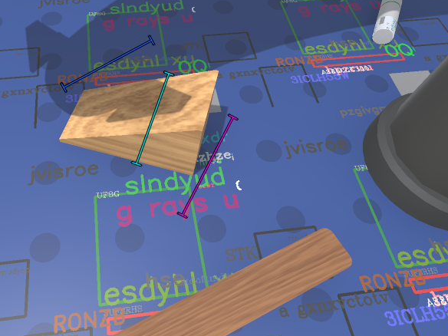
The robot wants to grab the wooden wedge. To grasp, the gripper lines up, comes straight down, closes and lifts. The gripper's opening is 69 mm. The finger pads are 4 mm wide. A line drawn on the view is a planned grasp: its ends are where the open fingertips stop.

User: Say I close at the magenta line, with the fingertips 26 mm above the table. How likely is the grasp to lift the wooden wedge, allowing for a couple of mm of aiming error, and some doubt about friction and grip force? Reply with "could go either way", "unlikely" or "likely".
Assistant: unlikely
